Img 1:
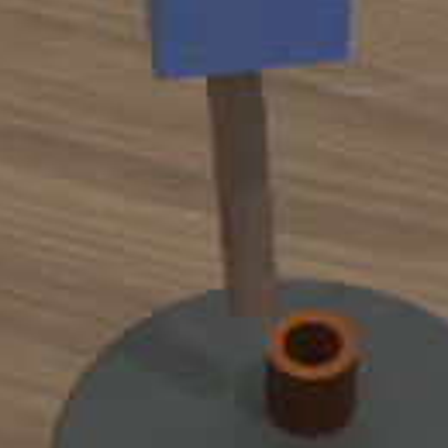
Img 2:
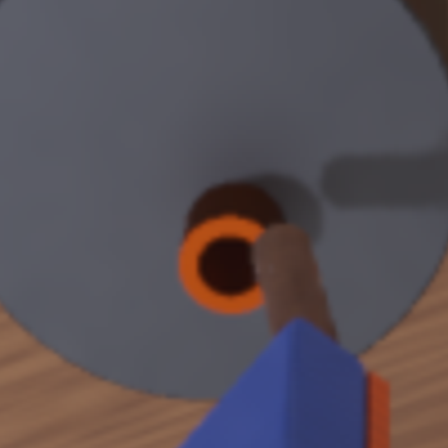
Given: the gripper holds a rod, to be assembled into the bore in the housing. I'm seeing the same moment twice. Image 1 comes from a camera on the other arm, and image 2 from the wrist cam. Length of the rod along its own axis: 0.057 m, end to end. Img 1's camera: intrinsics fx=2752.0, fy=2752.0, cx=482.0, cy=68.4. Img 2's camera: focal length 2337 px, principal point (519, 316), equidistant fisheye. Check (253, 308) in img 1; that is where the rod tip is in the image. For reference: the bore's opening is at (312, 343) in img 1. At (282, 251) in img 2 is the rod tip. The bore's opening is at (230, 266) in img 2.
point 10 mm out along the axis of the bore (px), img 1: (313, 276)
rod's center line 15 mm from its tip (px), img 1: (243, 187)
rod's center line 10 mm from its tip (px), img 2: (296, 304)
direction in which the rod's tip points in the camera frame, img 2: [-0.21, -0.48, 0.85]
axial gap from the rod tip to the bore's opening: 5 mm
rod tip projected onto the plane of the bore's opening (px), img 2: (284, 231)
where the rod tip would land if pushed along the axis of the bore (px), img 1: (253, 339)
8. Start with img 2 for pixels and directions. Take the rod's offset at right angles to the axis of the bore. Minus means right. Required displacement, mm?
4 mm
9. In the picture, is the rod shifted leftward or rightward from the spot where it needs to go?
It's shifted rightward.
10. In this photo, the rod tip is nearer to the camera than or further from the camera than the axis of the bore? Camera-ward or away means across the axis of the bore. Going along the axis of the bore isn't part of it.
nearer
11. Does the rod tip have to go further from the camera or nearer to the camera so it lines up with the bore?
further
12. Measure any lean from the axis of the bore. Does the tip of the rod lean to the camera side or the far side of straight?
It leans to the camera side, by 3.2°.
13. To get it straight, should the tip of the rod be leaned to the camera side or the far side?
Lean it 3.2° to the far side.
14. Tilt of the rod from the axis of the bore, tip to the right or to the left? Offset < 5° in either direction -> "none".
left
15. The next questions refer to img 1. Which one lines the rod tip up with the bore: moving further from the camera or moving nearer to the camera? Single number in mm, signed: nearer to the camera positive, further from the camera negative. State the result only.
+1
